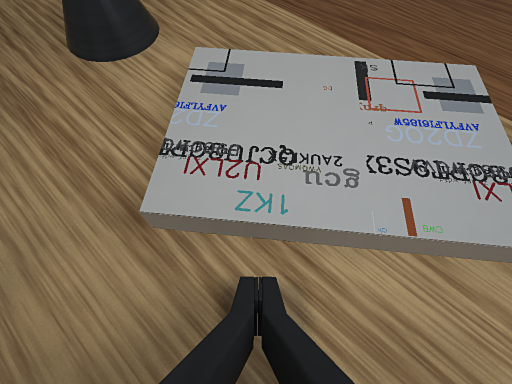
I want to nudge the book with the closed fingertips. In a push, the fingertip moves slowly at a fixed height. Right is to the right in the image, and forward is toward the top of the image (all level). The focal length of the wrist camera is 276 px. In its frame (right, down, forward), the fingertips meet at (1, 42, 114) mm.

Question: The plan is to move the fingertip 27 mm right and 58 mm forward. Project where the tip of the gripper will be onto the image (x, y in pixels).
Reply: (309, 175)

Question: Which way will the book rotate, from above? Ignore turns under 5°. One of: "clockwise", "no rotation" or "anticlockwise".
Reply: no rotation
